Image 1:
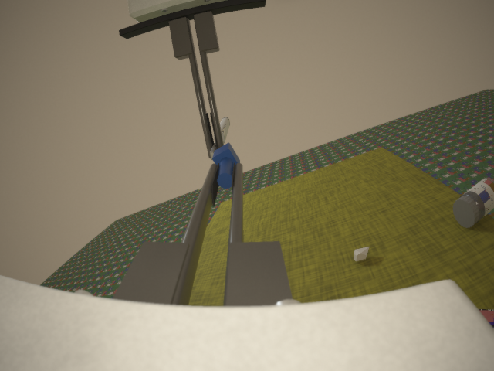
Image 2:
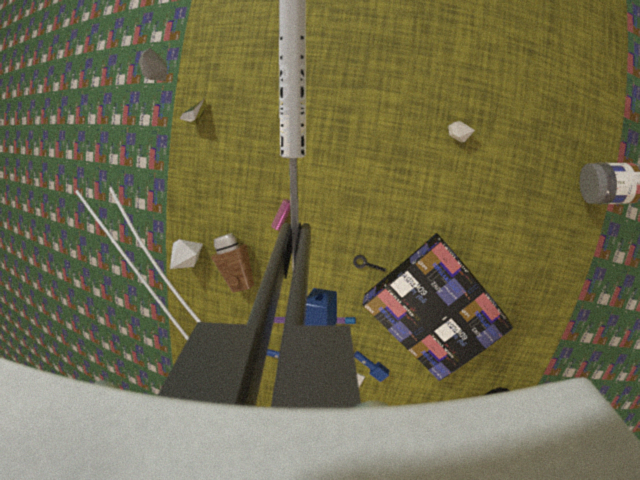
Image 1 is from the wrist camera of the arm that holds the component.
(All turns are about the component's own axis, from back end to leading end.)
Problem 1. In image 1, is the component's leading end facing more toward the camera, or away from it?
Away
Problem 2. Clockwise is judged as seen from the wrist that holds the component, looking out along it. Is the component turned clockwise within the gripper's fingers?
No
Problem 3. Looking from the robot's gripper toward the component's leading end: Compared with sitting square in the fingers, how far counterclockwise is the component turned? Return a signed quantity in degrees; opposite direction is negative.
28.5
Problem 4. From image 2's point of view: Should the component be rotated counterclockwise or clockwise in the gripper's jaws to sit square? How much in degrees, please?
Counterclockwise, 28.5°
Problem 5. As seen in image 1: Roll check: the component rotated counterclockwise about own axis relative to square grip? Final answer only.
Yes
